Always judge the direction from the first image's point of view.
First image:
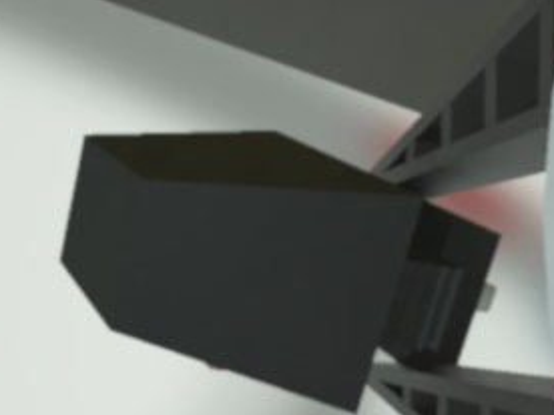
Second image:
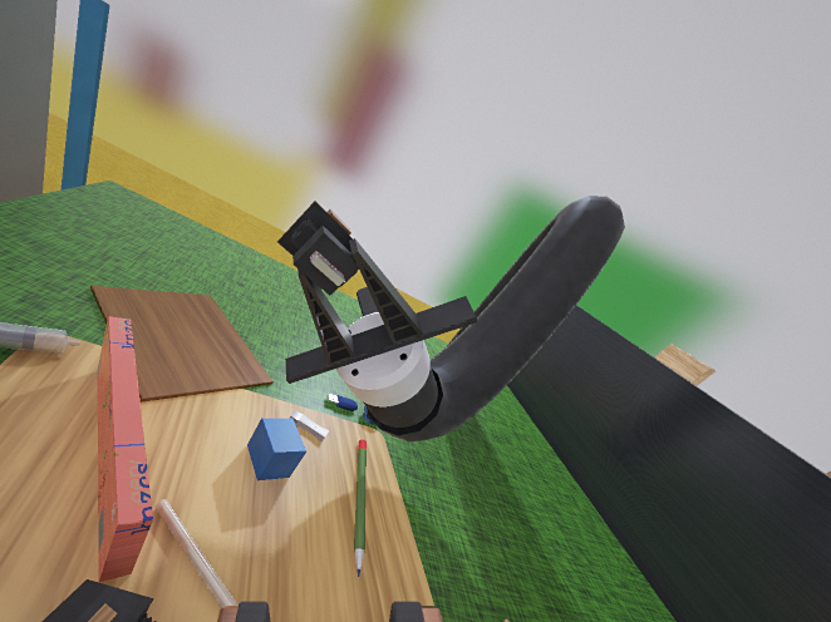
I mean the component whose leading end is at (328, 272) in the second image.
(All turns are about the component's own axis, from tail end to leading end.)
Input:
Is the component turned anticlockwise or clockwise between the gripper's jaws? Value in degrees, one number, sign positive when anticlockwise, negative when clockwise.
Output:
-20.7

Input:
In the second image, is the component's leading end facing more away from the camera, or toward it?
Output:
Toward

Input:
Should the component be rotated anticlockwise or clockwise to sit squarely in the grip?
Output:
Anticlockwise
